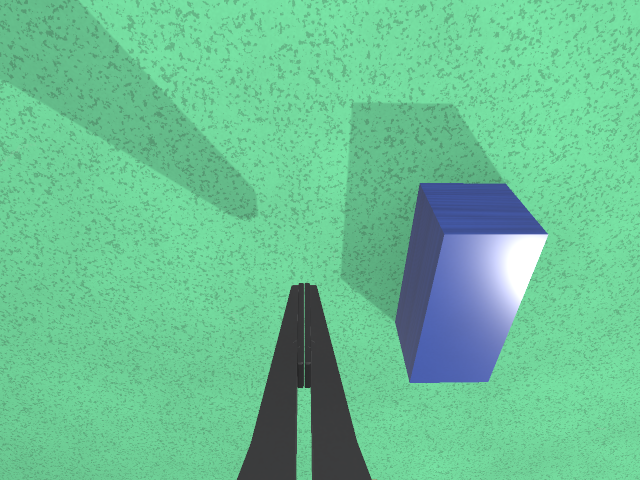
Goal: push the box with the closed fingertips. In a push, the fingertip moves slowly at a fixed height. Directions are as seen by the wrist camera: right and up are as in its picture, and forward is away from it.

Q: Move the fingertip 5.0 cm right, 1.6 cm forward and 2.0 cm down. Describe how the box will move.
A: It slides, and turns counterclockwise by about 30° (seen from above).
